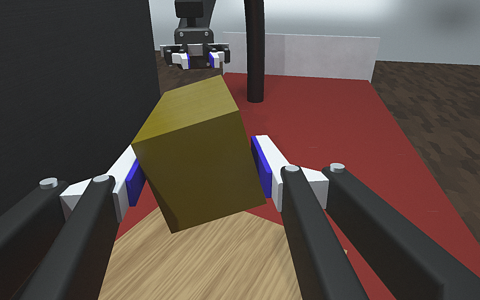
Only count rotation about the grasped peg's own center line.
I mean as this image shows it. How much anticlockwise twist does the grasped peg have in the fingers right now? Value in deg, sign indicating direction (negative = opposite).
16
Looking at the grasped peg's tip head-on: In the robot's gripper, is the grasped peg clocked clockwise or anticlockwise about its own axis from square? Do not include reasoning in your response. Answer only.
Clockwise
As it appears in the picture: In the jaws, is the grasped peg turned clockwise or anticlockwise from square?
Anticlockwise
